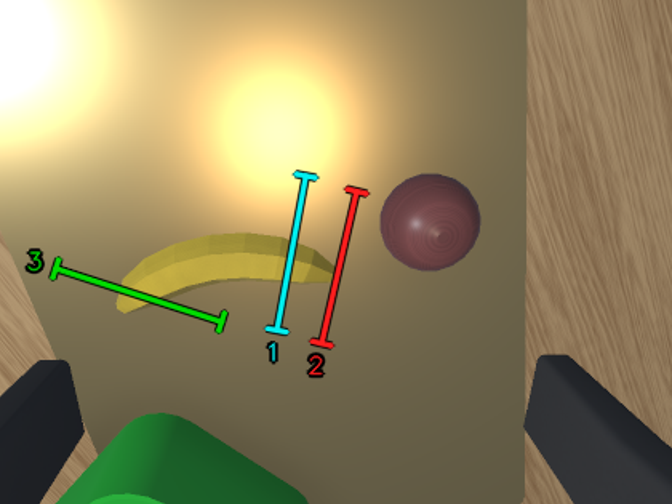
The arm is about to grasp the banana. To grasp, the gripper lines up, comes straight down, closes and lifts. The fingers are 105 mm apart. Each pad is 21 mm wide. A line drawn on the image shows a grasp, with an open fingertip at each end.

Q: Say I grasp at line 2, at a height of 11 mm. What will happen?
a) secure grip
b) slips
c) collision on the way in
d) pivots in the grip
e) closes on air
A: b
